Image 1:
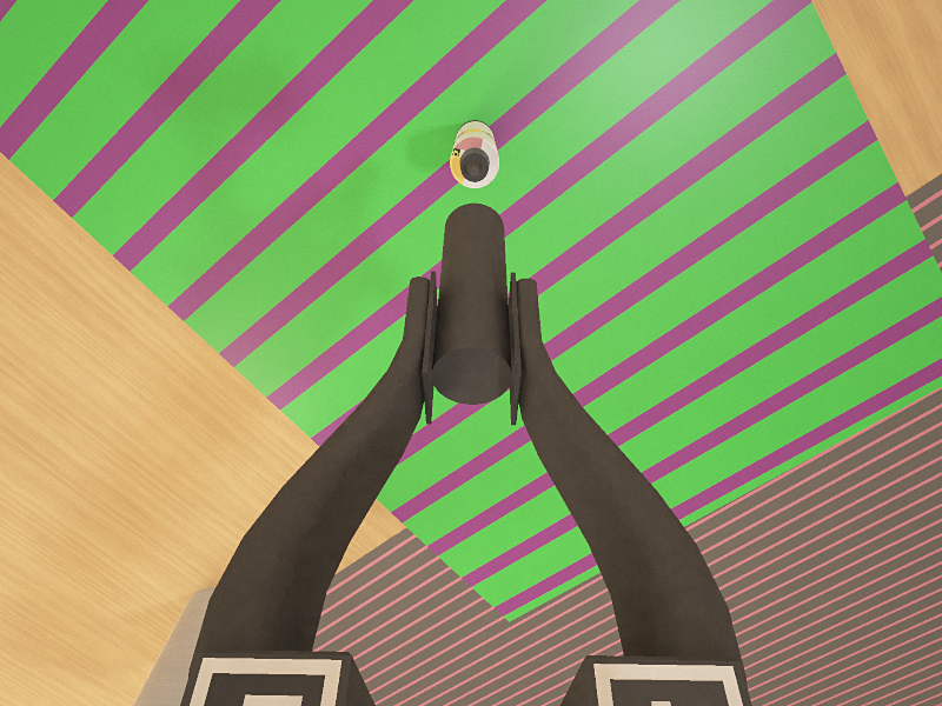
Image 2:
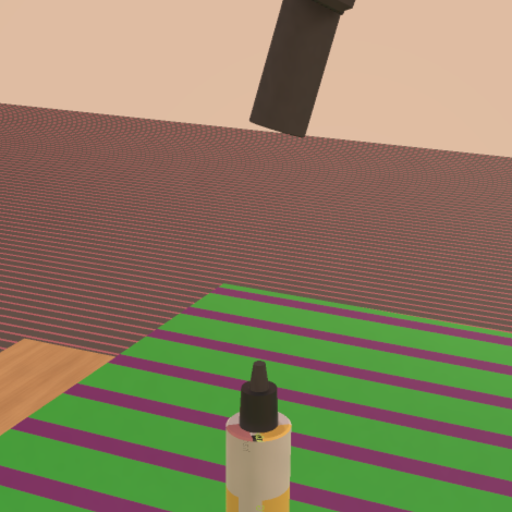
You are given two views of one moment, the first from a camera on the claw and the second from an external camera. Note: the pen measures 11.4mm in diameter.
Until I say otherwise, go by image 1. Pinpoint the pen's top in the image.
[474, 171]
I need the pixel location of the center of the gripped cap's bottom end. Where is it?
[474, 229]
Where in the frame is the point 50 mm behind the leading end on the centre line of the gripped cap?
[471, 364]
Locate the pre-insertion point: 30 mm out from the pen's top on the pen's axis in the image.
[474, 186]
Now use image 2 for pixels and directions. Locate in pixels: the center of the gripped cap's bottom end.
[276, 129]
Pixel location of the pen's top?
[259, 363]
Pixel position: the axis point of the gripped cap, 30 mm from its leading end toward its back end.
[309, 15]
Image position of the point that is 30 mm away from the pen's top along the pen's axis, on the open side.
[260, 262]
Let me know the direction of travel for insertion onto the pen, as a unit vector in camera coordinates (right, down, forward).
[-0.04, 0.95, 0.32]
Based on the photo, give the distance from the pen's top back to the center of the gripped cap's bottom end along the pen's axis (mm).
66.2 mm
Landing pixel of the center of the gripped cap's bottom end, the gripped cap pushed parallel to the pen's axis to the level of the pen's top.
[272, 360]
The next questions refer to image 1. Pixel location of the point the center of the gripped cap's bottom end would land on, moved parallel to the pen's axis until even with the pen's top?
[474, 183]
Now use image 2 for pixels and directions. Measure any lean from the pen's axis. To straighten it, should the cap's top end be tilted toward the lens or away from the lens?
Toward the lens, 8 degrees.
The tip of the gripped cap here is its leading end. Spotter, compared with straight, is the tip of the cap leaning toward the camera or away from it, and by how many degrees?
Toward the camera, 8°
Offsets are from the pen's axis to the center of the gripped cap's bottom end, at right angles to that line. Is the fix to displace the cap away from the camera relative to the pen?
No
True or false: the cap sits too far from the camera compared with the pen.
True
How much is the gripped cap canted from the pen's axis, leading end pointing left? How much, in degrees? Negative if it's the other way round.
15
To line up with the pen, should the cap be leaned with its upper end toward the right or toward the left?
Its upper end should be leaned toward the left.
